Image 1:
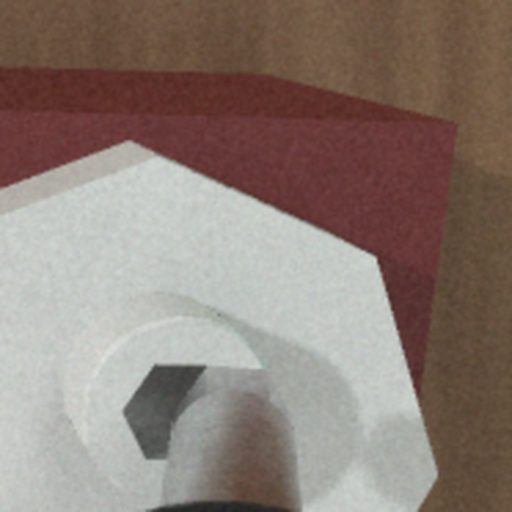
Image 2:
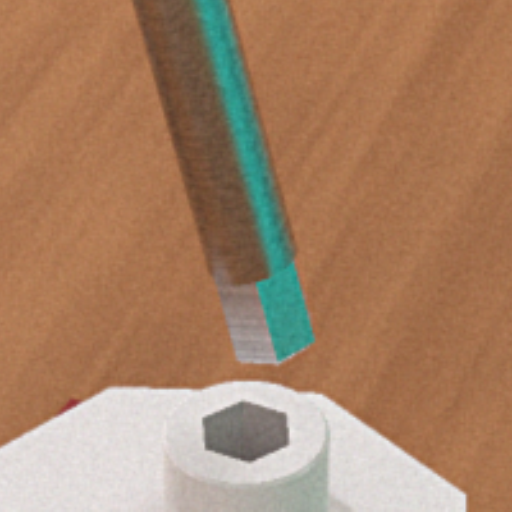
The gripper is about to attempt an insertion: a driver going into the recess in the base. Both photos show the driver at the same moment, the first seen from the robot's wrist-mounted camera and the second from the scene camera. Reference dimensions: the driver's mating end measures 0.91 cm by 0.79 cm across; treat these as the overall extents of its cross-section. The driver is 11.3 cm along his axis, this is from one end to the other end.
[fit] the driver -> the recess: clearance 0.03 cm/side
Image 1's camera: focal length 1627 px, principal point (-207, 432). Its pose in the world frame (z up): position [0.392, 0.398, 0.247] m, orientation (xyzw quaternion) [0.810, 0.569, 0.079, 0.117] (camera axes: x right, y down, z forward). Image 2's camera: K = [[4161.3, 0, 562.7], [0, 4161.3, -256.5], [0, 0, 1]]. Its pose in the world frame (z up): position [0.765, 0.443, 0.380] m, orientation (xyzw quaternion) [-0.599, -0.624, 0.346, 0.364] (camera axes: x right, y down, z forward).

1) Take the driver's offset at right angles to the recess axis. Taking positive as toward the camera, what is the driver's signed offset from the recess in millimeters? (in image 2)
-1.6 mm
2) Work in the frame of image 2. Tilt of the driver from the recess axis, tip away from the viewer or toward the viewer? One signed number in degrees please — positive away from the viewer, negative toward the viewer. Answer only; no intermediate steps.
-6
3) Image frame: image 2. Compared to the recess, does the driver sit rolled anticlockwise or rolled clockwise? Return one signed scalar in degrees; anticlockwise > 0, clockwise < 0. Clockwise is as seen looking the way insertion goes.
1
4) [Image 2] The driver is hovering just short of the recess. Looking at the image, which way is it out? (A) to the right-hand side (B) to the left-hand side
A
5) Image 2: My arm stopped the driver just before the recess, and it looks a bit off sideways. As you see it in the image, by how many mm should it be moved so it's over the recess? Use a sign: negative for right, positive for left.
+2.9 mm
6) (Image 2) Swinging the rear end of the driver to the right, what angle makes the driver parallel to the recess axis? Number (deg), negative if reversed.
14
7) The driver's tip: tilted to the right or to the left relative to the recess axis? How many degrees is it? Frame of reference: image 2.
14° right
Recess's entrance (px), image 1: (178, 412)
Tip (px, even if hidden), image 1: (233, 413)
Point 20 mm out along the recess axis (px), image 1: (238, 485)
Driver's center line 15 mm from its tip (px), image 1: (231, 469)
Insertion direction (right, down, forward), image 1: [0.00, -0.28, 0.96]
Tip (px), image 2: (276, 343)
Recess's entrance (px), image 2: (246, 431)
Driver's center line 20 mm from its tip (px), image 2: (228, 172)
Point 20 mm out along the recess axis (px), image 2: (246, 270)
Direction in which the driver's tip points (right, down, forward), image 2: [0.20, 0.89, 0.41]
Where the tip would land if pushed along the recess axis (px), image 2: (275, 420)
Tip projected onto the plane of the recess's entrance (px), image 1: (204, 383)
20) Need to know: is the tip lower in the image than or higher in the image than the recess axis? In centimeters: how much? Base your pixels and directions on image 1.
0.27 cm higher
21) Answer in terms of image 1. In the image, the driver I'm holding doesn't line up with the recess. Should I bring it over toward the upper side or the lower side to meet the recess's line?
lower
